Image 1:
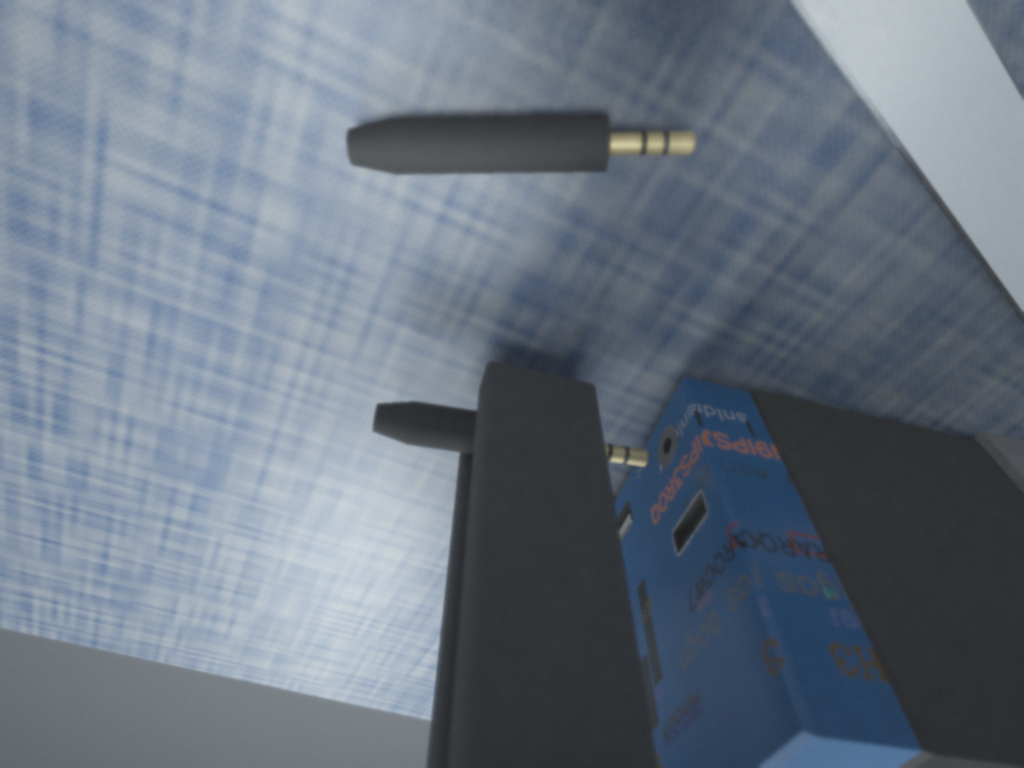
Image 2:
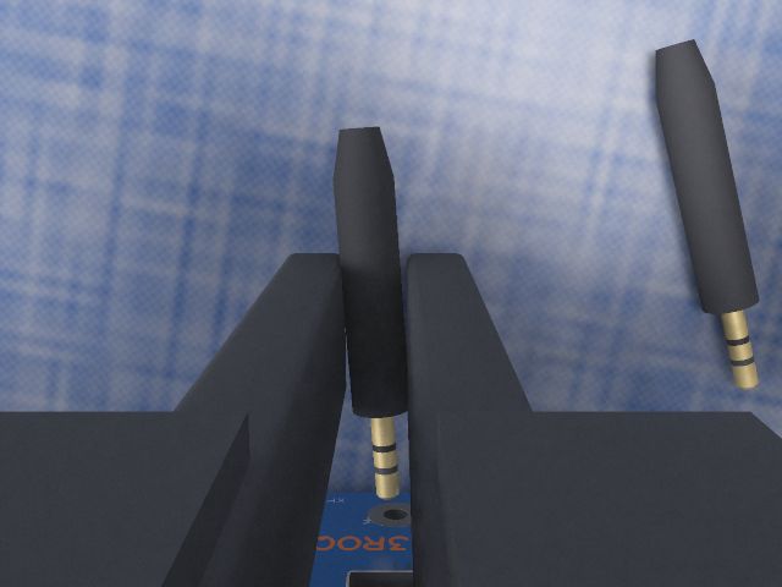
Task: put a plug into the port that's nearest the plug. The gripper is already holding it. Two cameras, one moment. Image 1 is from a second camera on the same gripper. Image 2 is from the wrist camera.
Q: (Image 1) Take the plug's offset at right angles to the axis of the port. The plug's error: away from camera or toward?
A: Toward the camera.
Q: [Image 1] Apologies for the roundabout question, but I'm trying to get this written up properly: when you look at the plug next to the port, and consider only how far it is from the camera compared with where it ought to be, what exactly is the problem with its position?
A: It's too close to the camera
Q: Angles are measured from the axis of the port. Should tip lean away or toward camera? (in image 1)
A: away
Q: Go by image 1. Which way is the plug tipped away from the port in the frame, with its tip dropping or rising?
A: rising
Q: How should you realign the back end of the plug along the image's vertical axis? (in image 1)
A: Tilt it up
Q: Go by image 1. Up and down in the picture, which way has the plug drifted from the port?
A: Down
